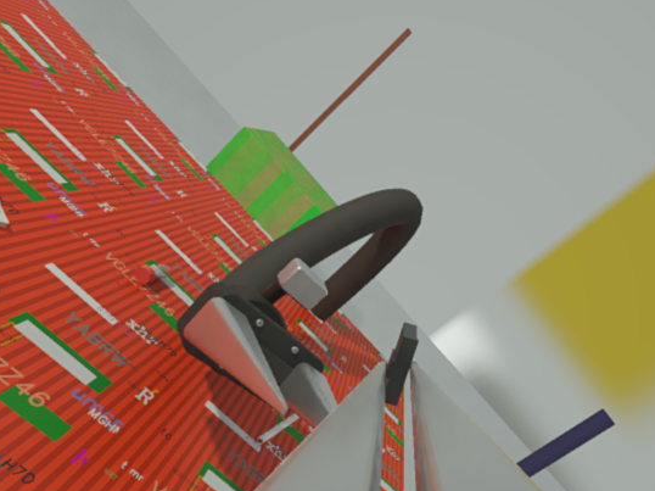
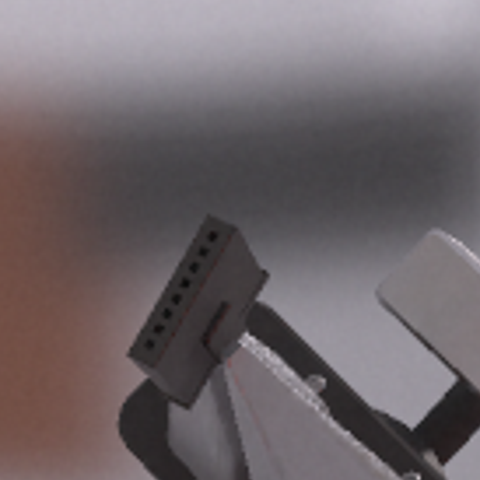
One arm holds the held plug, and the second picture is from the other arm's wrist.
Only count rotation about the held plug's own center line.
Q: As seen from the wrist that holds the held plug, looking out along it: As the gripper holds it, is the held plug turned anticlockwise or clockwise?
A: Clockwise
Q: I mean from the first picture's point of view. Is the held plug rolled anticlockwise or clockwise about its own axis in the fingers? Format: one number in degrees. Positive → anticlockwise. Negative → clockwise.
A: -17.4
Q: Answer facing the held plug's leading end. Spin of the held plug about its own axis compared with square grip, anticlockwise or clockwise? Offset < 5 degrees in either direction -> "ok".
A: Anticlockwise
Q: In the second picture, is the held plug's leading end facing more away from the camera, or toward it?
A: Toward
